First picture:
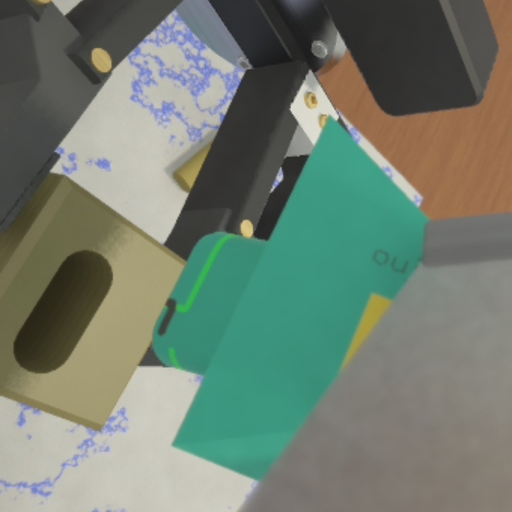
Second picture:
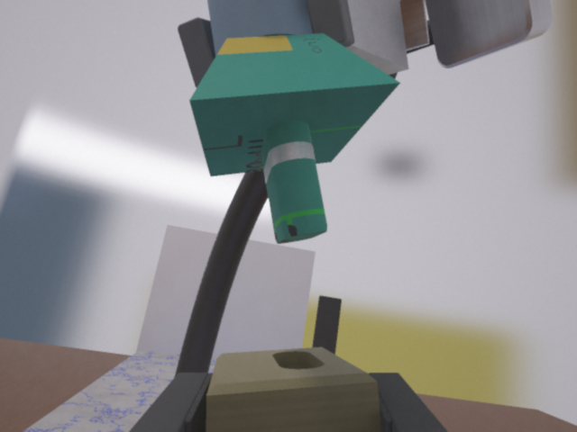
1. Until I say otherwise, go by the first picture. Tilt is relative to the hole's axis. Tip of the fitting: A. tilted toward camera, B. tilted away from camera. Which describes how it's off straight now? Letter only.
A
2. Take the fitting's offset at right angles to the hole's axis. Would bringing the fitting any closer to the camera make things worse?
No
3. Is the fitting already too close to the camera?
No
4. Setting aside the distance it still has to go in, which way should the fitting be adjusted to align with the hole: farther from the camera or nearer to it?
Nearer
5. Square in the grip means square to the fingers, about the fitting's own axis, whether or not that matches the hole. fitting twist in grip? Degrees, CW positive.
-32°
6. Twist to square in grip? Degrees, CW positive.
+32°
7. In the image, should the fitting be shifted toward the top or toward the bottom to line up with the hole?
Toward the bottom
